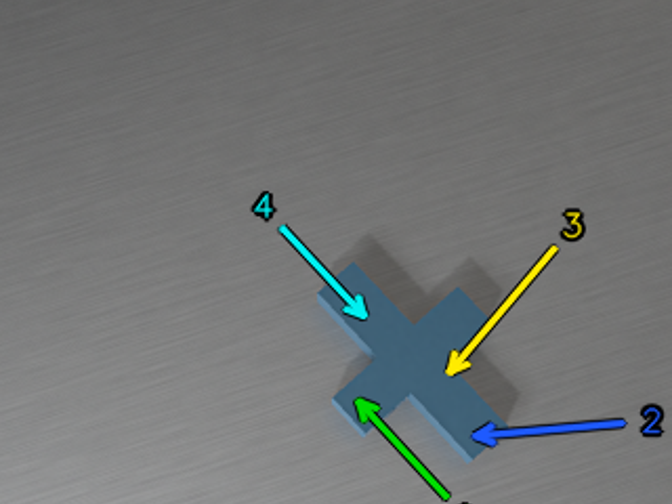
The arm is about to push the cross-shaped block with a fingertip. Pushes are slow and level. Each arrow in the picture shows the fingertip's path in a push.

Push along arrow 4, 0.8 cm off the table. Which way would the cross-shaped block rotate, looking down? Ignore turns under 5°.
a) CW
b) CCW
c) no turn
c
